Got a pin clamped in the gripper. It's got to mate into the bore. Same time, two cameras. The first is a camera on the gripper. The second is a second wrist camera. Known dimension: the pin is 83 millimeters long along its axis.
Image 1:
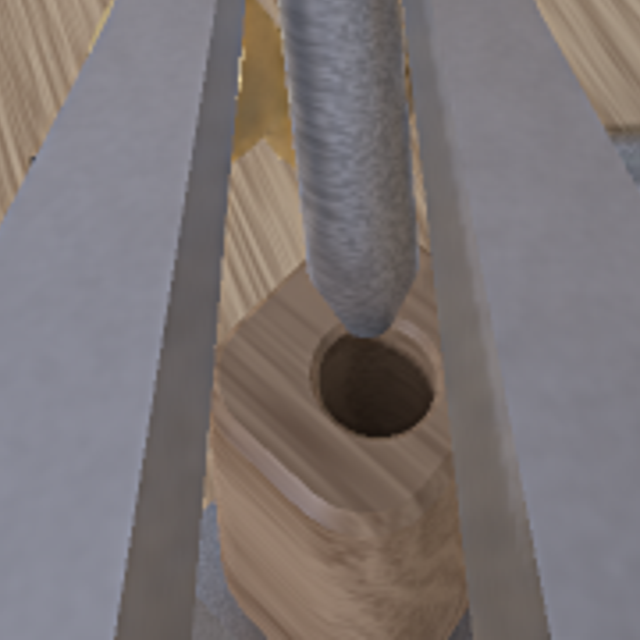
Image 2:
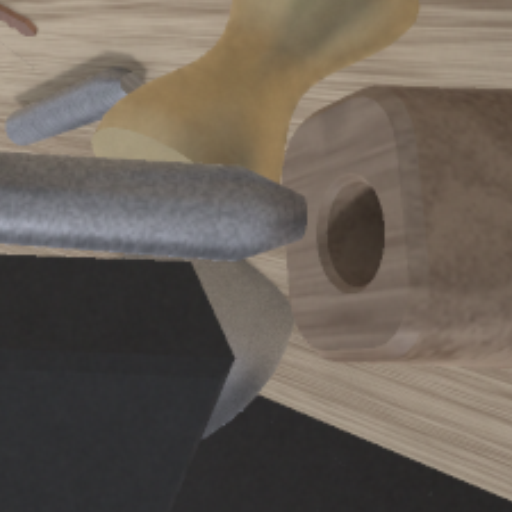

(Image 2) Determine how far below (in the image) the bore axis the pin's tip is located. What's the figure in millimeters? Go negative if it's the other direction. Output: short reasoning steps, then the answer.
Tip at (299, 217), bore at (348, 233)
Gap along the axis ≈ 4.5 mm
Pushed straight in, it lands at (333, 218)
Its miss has a component of 14.0 px toward the top of the picture
Scale that way ≈ 7.47 px/mm
Offset = 14.0 / 7.47 = 1.9 mm
Answer: -1.9

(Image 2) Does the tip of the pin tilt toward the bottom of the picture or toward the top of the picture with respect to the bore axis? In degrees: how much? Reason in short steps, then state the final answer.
Tip at (299, 217)
30 mm back along its center line: (70, 202)
If it were straight, that would be at (77, 210)
The difference has a component of 8.4 px toward the top of the picture
At about 7.2 px/mm, that's 8.4 / 7.2 = 1.2 mm
Its rear end leans asin(1.2 / 30) = 2° that way, so its tip points toward the bottom of the picture
Answer: 2° down

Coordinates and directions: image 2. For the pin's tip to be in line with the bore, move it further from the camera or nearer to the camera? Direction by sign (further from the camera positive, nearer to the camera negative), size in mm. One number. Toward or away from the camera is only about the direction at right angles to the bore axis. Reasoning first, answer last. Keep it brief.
Image 2: tip at (299, 217), bore at (348, 233)
Image 1: tip at (368, 316), bore at (377, 373)
Let g be the gap along the axis, d the offset away from image 2's camera, and s the offset downward in image 2
s ≈ -1.9 mm
In image 2 it looks 5.8 mm out along the axis: 0.87 g + 0.49 d = 5.8
In image 1 it looks -1.2 mm across the axis (right is positive): -0.67 d - 0.74 s = -1.2
Solving: g = 4.5 mm, d = 3.9 mm
Answer: -3.9

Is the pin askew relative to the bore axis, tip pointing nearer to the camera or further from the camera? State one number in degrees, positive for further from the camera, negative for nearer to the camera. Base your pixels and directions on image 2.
-10
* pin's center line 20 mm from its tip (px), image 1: (355, 176)
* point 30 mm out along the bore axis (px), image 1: (380, 189)
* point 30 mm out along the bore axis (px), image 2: (120, 225)
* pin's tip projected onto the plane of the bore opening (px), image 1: (368, 341)

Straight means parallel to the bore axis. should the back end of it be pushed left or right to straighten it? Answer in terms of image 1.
right

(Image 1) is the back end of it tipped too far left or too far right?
left
